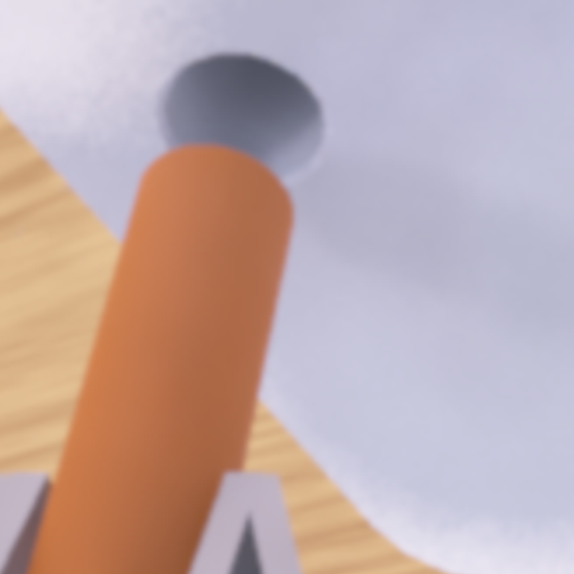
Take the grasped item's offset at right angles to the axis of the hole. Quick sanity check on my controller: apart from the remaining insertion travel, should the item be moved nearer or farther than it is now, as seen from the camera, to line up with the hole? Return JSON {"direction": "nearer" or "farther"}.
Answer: {"direction": "nearer"}
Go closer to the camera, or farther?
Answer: Closer.
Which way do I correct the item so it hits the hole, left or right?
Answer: right
